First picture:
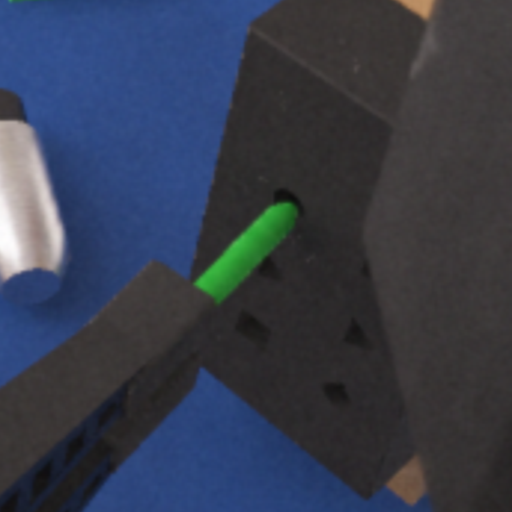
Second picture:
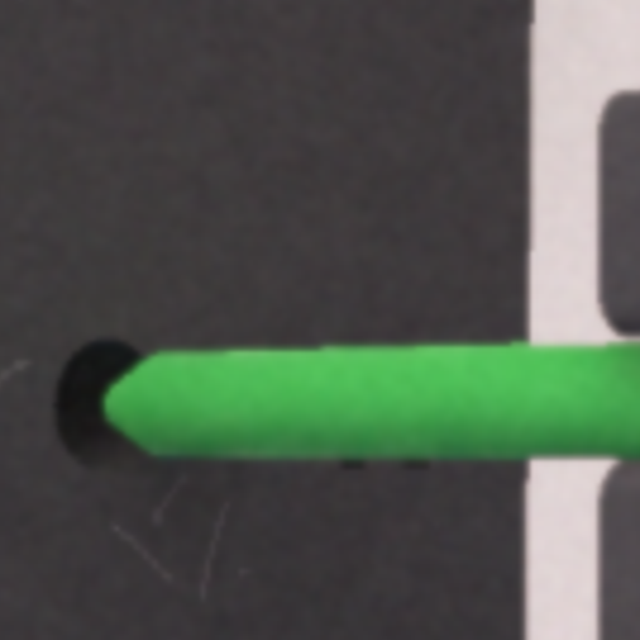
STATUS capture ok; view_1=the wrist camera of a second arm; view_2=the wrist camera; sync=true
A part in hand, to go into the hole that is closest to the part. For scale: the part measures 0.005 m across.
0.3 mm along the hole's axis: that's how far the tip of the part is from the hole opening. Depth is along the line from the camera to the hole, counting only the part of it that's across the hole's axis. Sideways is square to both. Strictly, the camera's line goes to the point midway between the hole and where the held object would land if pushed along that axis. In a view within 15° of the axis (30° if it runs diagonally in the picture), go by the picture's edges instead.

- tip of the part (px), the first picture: [290, 208]
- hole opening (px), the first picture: [289, 205]
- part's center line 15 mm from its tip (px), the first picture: [240, 259]
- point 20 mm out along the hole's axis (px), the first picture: [211, 267]
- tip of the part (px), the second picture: [120, 405]
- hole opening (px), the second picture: [107, 405]
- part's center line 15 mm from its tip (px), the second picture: [353, 403]
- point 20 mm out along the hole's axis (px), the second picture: [395, 408]
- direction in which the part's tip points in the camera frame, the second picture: [-0.78, 0.00, 0.62]
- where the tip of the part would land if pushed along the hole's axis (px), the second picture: [117, 405]
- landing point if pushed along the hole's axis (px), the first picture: [291, 207]

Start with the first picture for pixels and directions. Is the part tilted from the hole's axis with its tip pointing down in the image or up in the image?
up

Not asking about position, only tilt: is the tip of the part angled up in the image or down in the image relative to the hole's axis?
up
